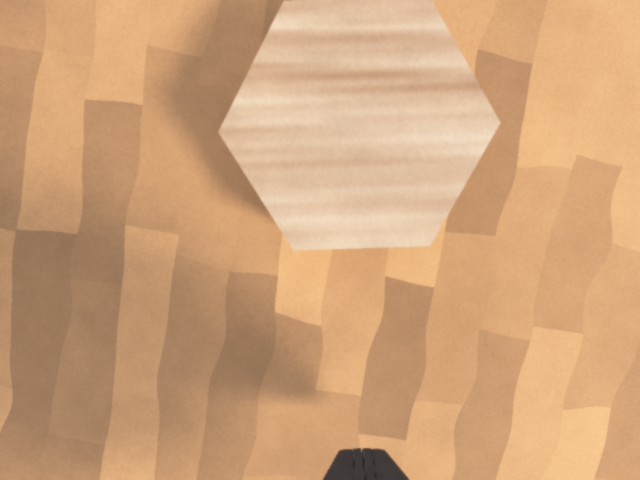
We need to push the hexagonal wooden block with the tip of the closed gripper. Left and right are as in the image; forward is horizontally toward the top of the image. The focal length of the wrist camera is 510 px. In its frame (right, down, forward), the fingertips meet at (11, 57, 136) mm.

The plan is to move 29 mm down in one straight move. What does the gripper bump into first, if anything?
The table
